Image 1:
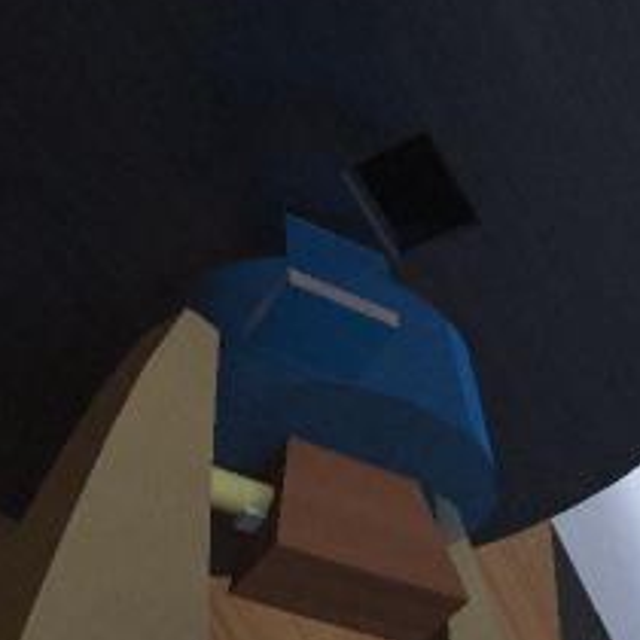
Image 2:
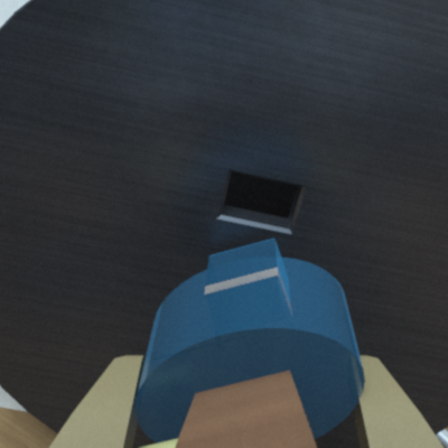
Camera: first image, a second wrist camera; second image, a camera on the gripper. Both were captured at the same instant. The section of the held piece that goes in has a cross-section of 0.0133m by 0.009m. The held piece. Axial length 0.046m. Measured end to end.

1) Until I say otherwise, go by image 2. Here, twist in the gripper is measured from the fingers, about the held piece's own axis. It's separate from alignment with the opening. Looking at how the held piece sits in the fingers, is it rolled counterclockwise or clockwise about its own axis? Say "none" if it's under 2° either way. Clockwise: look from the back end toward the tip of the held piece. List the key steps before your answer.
Across its tip, its midline runs from (218, 272) to (279, 256)
Square in the fingers, that would run from (216, 264) to (281, 264)
So it's rolled about 18° counterclockwise
So: counterclockwise
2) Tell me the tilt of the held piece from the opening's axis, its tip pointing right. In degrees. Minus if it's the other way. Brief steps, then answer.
Tip at (248, 264)
30 mm back along its center line: (248, 384)
If it were straight, that would be at (249, 384)
The difference has a component of 1.4 px left
At about 6.84 px/mm, that's 1.4 / 6.84 = 0.2 mm
Its back end leans asin(0.2 / 30) = 0° that way
So: 0
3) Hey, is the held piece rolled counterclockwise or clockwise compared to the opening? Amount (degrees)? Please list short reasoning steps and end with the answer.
Across its tip, its midline runs from (218, 272) to (279, 256)
Matched to the opening, that would run from (217, 258) to (280, 271)
So it's rolled about 31° counterclockwise
So: counterclockwise, 31°
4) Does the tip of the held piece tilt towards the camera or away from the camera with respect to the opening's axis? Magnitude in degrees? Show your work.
If it were straight, the held piece would be seen about 34° from end-on
It's seen about 34° from end-on
Its back end leans 34 - 34 = 0°
So: 0°
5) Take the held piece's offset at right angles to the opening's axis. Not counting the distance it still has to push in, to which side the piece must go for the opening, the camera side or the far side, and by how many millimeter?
To the camera side, 12.4 mm.
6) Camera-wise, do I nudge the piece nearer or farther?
nearer
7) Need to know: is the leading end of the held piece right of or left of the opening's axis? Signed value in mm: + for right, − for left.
-2.8
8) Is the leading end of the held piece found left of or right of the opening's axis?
left
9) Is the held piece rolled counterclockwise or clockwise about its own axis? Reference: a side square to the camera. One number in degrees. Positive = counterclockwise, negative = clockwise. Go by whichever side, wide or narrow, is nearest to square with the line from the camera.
18
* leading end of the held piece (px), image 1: (314, 260)
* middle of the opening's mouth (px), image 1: (411, 199)
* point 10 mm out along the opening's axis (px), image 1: (424, 255)
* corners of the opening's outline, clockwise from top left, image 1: (346, 173), (424, 136), (474, 223), (400, 257)
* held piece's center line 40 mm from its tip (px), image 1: (344, 541)
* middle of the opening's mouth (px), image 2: (261, 202)
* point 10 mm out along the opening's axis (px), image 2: (262, 229)
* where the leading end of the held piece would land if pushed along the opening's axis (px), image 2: (248, 258)
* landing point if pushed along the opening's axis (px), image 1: (313, 248)
